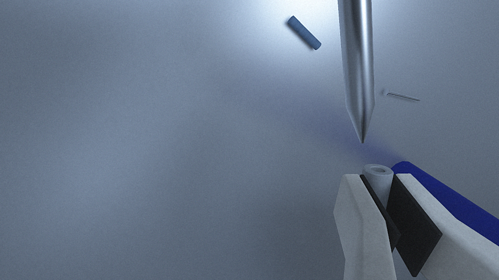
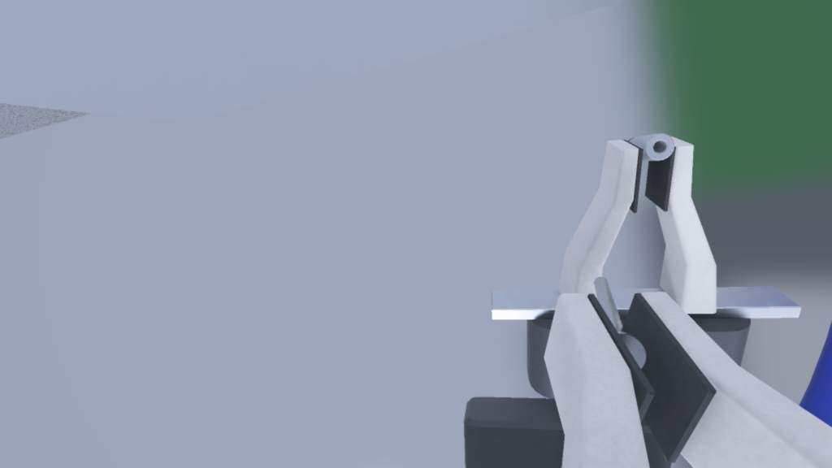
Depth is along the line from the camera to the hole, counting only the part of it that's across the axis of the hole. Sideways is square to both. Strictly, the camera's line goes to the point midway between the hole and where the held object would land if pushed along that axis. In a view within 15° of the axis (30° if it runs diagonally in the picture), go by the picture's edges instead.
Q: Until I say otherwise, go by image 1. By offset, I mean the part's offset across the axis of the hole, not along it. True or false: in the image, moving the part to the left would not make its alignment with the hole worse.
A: False
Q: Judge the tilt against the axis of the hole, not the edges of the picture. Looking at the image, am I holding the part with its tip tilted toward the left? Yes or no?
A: No
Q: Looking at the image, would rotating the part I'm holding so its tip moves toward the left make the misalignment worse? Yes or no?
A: No
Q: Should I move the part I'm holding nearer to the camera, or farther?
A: I should move it farther.
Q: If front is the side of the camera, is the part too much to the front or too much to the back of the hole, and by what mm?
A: Too much to the front, 51.7 mm.
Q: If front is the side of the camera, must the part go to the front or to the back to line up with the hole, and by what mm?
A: To the back, 51.7 mm.
